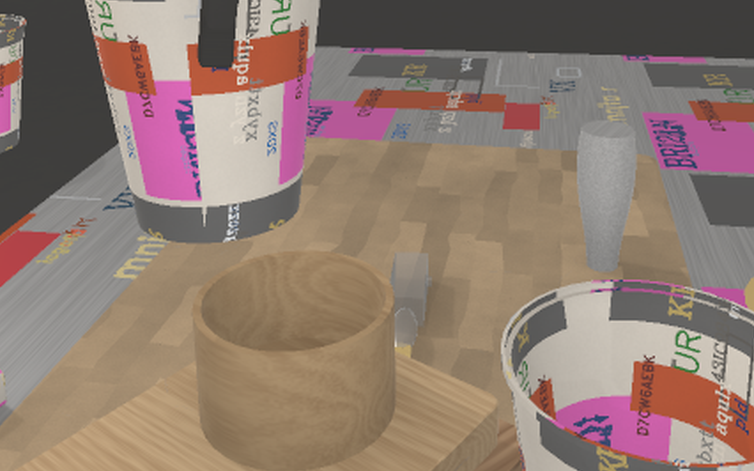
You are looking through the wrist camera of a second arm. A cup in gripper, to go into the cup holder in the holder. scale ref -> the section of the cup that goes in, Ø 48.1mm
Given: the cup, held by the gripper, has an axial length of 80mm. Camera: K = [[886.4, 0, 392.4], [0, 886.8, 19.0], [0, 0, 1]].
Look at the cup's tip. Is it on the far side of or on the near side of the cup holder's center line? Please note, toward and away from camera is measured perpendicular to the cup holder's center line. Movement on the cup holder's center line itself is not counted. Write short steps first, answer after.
Tip at (219, 209), cup holder at (294, 298)
Gap along the axis ≈ 29.5 mm
Pushed straight in, it lands at (225, 297)
Its miss has a component of 7.0 px to the far side
Scale that way ≈ 1.67 px/mm
Offset = 7.0 / 1.67 = 4.2 mm
Answer: Far side

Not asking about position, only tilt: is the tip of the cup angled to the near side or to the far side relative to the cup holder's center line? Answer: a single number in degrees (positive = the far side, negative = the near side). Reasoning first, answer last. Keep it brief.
If it were straight, the cup would be seen about 66° from end-on
It's seen about 68° from end-on
Its top leans 68 - 66 = 2° to the far side, so its tip points to the near side
Answer: -2

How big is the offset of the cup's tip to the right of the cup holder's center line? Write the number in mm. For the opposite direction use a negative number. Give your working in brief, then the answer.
Tip at (219, 209), cup holder at (294, 298)
Gap along the axis ≈ 29.5 mm
Pushed straight in, it lands at (225, 297)
Its miss has a component of 69.1 px left
Scale that way ≈ 3.27 px/mm
Offset = 69.1 / 3.27 = 21.1 mm
Answer: -21.1

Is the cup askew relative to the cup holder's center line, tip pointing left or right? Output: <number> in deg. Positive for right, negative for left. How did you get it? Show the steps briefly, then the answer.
Tip at (219, 209)
30 mm back along its center line: (213, 114)
If it were straight, that would be at (214, 115)
The difference has a component of 0.4 px left
At about 3.44 px/mm, that's 0.4 / 3.44 = 0.1 mm
Its top leans asin(0.1 / 30) = 0° that way
Answer: 0
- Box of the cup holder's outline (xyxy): [201, 254, 385, 351]
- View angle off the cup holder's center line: 60°
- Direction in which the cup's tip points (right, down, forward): [0.02, 0.98, 0.18]
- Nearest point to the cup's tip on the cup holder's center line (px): (290, 209)
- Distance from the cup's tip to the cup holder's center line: 21.6 mm
